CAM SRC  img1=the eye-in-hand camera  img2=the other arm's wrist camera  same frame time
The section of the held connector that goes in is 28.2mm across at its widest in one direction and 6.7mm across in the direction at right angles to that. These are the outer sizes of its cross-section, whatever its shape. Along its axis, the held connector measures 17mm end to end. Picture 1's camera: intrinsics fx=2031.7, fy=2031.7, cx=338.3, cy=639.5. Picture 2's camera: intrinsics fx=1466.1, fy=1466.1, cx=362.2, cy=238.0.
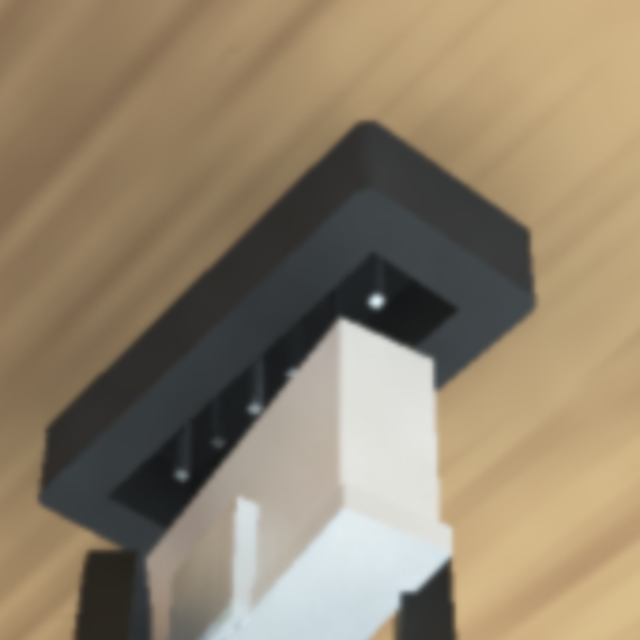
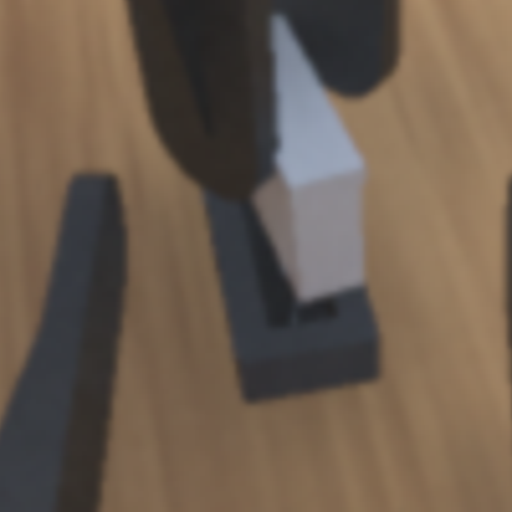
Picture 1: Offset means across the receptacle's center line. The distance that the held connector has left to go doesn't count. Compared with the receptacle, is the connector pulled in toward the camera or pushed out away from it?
Pushed out
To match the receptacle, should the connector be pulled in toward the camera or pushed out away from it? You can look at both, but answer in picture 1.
Pulled in
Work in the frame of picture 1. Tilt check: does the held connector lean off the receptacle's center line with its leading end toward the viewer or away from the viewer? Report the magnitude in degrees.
0°
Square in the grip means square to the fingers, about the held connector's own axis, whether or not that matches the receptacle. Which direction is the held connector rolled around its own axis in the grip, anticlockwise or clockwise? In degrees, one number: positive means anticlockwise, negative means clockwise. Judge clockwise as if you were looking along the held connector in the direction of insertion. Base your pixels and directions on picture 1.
-31
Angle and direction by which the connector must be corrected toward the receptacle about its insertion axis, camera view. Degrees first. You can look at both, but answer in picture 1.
9° clockwise
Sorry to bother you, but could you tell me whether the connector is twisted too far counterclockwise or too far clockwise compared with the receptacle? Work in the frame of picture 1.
Counterclockwise
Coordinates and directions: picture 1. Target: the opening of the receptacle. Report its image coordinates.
(274, 407)
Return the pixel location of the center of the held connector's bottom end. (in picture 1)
(272, 472)
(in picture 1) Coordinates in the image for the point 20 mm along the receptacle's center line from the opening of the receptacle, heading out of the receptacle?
(267, 637)
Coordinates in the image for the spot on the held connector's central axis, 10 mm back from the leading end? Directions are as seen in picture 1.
(269, 586)
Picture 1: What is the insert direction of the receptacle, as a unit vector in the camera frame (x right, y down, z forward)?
[0.00, -0.77, 0.63]
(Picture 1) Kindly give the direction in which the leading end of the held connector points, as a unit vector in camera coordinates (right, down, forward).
[0.00, -0.77, 0.63]
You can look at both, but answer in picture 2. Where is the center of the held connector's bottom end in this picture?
(287, 202)
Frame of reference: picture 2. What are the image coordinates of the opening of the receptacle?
(279, 226)
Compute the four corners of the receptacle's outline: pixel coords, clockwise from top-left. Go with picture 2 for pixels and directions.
(227, 144), (289, 134), (338, 317), (268, 330)
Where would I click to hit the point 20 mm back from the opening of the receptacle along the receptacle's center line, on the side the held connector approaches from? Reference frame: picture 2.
(266, 85)
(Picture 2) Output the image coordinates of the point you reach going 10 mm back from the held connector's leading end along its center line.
(281, 132)
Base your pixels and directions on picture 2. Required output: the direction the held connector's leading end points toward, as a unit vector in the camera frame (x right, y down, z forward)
[0.02, 0.69, 0.72]
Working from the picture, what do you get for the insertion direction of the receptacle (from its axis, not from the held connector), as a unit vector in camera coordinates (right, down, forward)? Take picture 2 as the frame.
[0.02, 0.69, 0.72]
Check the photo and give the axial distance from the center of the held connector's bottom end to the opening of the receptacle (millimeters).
4.6
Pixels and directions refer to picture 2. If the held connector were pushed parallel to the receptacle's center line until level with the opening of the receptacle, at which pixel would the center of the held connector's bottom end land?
(290, 232)
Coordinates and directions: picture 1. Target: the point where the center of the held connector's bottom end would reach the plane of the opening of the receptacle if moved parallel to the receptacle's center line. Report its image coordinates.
(274, 423)
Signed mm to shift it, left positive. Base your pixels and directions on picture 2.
1.1 mm
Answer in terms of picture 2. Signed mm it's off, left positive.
-1.1 mm
